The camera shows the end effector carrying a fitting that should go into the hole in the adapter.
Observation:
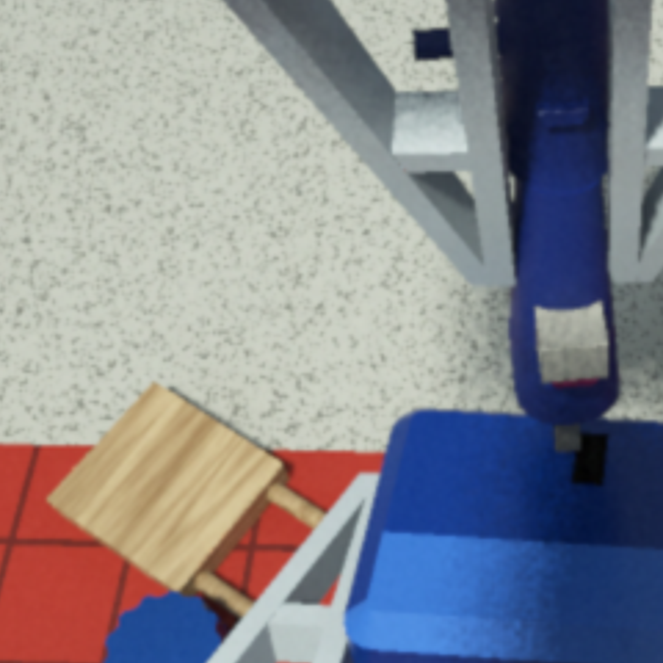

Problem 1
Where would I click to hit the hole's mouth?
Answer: [590, 458]
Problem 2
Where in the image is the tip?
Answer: [565, 430]
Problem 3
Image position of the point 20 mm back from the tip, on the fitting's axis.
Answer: [561, 285]
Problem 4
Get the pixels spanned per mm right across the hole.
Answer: 10.2
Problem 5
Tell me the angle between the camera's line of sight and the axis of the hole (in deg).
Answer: 39.0°
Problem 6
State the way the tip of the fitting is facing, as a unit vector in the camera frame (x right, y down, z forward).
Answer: [0.00, 0.72, 0.69]
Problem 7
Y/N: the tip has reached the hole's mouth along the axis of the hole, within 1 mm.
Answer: Yes
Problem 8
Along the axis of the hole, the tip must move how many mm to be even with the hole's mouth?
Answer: 0.2 mm
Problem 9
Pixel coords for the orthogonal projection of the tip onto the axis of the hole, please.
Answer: [590, 457]
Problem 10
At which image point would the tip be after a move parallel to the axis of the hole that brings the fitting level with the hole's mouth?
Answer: [565, 431]
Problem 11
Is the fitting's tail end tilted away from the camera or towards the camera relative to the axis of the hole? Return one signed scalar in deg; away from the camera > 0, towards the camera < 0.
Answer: -0.1
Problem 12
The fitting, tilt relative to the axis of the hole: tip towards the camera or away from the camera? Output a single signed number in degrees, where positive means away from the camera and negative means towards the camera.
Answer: 0.1
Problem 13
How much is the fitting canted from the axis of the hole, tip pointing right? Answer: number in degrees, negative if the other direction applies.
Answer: -0.8
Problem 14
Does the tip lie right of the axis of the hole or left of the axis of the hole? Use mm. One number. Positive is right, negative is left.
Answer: -2.4
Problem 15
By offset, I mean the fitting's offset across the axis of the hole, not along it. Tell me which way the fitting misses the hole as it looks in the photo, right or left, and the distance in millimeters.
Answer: Left, 2.4 millimeters
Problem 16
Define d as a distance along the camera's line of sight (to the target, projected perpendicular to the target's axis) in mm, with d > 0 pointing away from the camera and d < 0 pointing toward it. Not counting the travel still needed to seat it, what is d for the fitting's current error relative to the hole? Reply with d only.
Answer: 3.6
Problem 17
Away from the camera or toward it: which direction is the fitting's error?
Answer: Away from the camera.
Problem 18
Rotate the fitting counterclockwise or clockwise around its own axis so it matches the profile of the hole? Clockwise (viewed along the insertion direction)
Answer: Clockwise
